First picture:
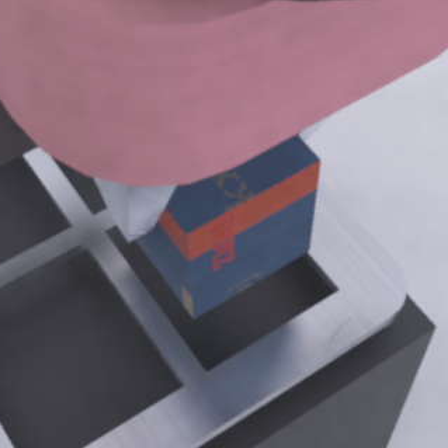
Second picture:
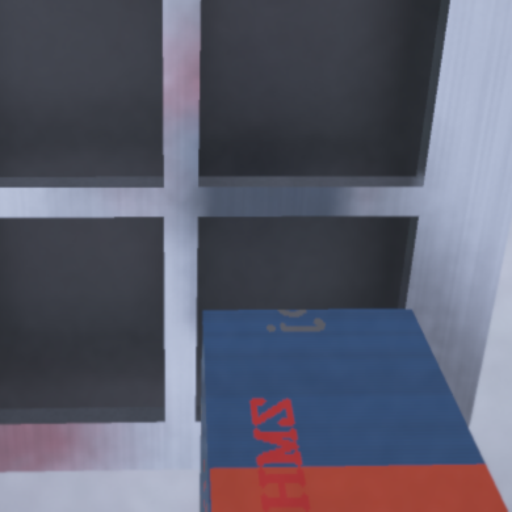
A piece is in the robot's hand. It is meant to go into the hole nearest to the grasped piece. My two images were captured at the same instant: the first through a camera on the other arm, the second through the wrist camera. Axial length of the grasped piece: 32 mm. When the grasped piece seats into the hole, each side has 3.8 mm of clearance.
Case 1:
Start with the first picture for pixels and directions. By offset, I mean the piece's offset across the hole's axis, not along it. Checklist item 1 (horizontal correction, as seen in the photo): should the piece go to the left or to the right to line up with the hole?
Right
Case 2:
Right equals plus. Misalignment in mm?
-3 mm
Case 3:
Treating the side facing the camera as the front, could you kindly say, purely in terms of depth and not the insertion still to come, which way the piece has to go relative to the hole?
Toward the back
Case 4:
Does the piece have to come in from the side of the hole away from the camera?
No
